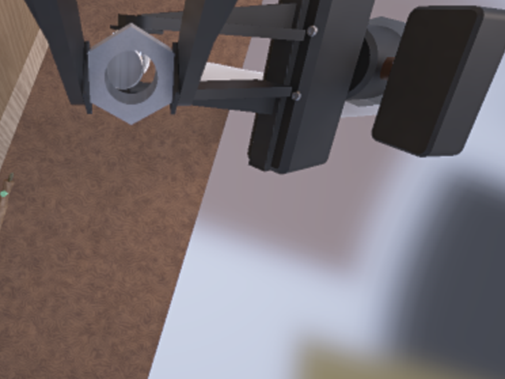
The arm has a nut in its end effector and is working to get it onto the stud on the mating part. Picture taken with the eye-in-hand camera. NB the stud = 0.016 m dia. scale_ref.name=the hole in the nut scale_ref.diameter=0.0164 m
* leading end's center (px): [131, 69]
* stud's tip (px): [121, 67]
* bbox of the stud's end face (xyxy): [101, 45, 142, 88]
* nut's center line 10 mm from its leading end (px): [131, 76]
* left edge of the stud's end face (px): [100, 67]
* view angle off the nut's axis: 11°
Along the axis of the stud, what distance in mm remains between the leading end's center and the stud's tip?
Unclear when looking along the axis: about 0 to 15 mm. A look from the side would help.
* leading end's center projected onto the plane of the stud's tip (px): [131, 67]
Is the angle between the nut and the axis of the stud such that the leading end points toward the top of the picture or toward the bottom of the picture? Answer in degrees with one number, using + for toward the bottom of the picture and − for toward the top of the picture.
-2
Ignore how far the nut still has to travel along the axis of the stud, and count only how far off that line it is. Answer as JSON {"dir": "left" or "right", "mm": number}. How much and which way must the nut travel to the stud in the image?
{"dir": "left", "mm": 4}
